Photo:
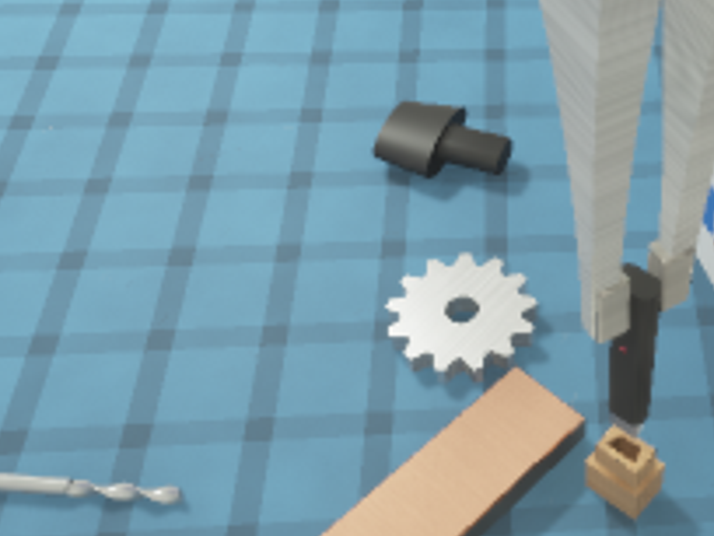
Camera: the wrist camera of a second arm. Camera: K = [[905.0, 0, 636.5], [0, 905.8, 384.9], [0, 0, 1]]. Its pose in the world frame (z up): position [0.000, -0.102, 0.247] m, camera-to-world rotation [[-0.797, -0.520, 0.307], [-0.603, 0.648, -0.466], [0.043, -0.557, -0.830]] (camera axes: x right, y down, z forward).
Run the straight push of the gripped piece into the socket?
Yes. It's lined up and straight, so slide it straight in.

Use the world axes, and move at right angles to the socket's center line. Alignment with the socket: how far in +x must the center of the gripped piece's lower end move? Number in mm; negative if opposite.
-0.1

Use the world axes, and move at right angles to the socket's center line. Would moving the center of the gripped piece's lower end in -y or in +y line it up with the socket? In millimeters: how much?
0.0 mm

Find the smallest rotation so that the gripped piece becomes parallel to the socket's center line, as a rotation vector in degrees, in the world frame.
[0, 0, 0]

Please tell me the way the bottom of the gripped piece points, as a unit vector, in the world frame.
[0.00, 0.00, -1.00]

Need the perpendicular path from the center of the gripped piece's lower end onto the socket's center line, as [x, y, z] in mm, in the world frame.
[-0.1, 0.0, 0.0]
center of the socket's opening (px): [626, 447]
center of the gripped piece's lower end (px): [627, 425]
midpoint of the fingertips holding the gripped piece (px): [636, 311]
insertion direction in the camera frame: [-0.04, 0.56, 0.83]
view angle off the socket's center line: 30°
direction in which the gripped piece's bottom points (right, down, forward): [-0.04, 0.56, 0.83]
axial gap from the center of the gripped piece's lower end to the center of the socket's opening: 11.9 mm
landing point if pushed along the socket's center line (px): [626, 447]
